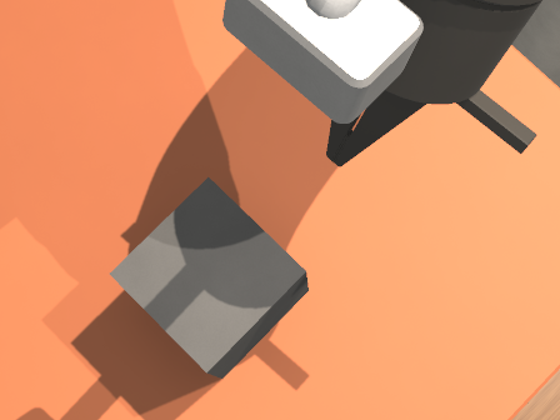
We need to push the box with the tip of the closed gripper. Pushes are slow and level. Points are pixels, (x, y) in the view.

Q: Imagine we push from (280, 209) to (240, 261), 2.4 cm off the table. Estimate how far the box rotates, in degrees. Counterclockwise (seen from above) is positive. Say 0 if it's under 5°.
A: 0
